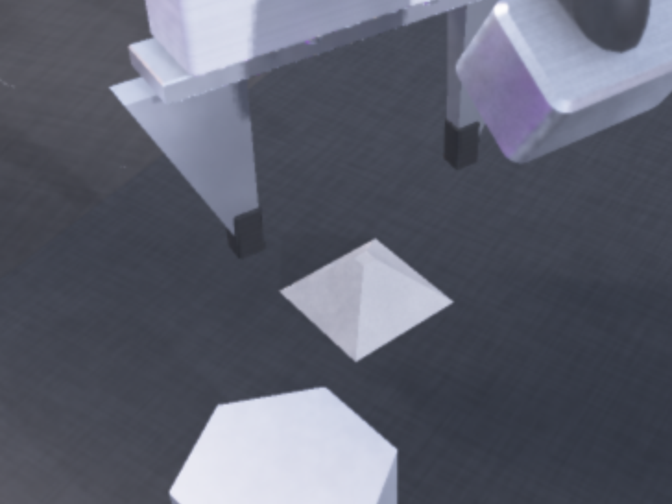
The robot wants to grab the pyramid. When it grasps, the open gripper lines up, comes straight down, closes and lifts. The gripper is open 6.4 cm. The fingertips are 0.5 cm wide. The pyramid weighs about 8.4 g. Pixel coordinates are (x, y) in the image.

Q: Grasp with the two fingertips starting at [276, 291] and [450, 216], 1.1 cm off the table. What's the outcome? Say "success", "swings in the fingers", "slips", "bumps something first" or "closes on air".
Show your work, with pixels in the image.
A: Way in: clear.
The fingers overlap it by 0.4 cm from their tips.
They meet a corner or a slope.
That's too steep for friction to hold.
Answer: slips
